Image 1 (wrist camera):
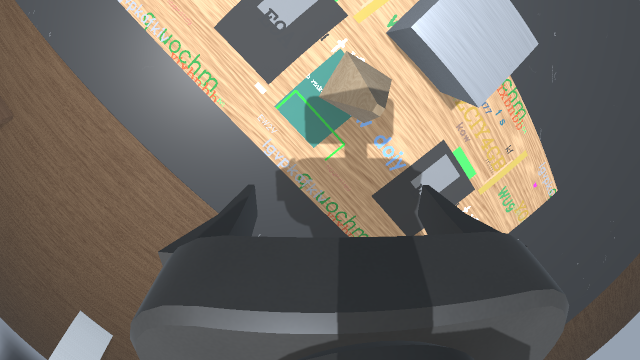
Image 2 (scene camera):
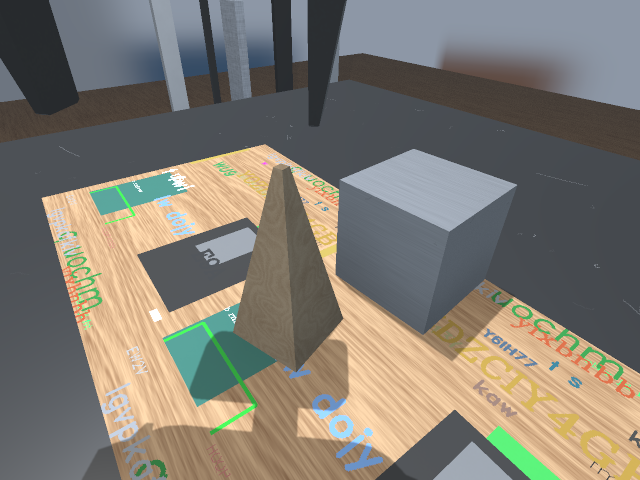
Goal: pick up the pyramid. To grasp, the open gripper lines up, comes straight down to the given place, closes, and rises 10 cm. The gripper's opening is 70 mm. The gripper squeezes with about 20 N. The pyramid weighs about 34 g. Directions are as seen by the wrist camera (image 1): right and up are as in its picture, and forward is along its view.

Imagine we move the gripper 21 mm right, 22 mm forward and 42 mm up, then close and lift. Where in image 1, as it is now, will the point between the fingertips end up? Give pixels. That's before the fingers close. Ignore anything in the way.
(377, 112)

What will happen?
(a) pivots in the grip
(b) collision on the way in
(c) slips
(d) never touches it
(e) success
e

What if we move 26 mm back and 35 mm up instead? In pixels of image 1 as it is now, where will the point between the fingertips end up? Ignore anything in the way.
(344, 100)

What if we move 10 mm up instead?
(339, 177)

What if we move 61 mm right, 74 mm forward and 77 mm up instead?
(417, 82)

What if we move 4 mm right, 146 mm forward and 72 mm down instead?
(333, 267)

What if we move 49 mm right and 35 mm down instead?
(446, 275)

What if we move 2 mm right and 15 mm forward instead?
(342, 198)

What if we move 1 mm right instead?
(343, 200)

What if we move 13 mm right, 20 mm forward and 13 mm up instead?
(363, 171)
